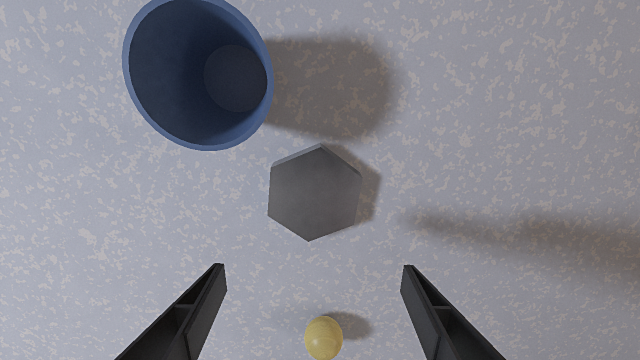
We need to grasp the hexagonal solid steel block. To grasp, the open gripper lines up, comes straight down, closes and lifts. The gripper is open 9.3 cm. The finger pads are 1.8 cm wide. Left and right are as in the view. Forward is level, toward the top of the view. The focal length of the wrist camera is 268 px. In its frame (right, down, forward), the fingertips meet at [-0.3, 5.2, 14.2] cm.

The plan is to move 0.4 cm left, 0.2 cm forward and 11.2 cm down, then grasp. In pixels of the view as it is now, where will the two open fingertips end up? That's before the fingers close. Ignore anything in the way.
[260, 192] and [361, 193]

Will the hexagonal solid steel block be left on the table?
No

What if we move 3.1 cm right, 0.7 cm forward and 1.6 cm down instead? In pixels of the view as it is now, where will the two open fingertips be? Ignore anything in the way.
[288, 247] and [448, 249]

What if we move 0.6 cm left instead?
[213, 277] and [389, 278]

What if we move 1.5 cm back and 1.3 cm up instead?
[221, 320] and [406, 321]

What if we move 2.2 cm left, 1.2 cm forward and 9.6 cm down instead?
[234, 188] and [344, 190]

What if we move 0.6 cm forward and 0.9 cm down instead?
[230, 257] and [397, 259]

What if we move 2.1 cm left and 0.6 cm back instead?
[187, 285] and [360, 286]

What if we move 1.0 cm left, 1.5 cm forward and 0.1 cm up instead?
[202, 254] and [385, 255]

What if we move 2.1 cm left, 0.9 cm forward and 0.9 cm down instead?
[190, 252] and [360, 253]
